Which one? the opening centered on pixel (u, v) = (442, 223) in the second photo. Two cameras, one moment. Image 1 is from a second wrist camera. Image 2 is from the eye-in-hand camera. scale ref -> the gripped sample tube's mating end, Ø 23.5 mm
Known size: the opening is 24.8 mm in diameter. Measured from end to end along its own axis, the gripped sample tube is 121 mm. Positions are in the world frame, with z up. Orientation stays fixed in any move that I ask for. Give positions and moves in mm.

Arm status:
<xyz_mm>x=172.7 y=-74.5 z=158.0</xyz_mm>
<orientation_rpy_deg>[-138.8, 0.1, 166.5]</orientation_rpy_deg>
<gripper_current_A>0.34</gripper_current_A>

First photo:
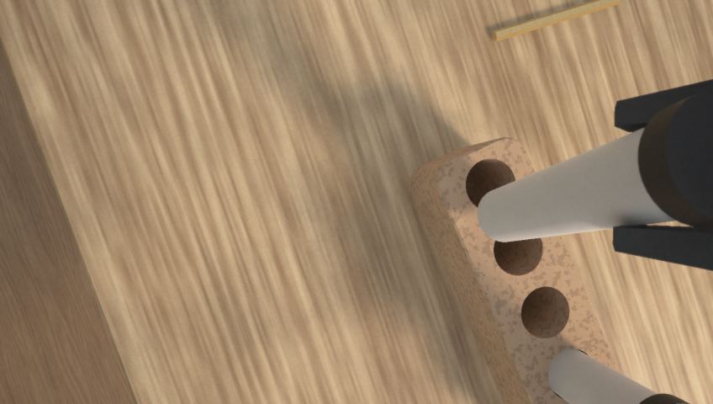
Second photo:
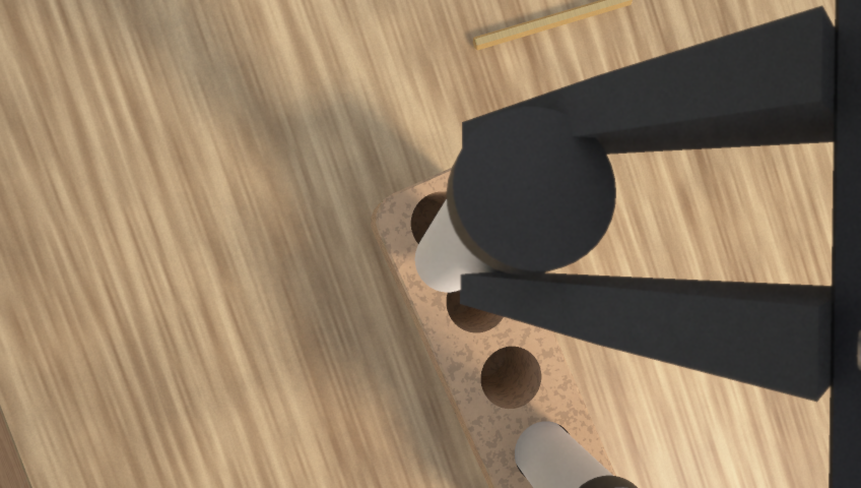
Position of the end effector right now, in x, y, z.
x=172.7 y=-74.5 z=158.0
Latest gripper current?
0.34 A
